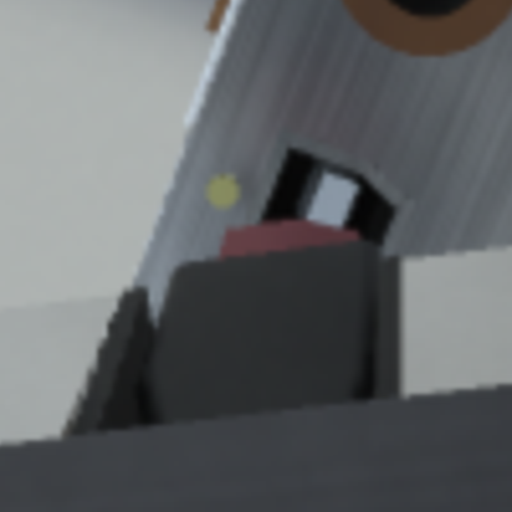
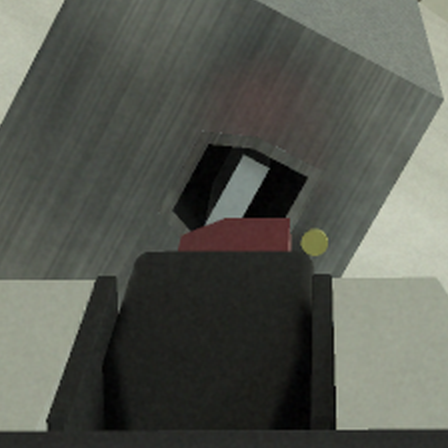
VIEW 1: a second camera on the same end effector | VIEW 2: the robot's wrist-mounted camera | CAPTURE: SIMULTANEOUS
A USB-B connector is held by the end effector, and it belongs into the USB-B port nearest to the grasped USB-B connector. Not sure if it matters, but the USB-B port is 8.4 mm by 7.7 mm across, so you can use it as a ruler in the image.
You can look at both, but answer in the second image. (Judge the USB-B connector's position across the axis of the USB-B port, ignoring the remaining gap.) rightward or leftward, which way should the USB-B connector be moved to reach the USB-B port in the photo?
leftward
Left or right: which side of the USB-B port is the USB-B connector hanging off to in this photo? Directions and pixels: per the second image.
right
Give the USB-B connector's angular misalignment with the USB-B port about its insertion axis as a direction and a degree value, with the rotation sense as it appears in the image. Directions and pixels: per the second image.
anticlockwise 29 deg
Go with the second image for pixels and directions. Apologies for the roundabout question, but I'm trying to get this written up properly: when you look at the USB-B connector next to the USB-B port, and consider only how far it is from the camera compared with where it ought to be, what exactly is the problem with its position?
It's too far from the camera
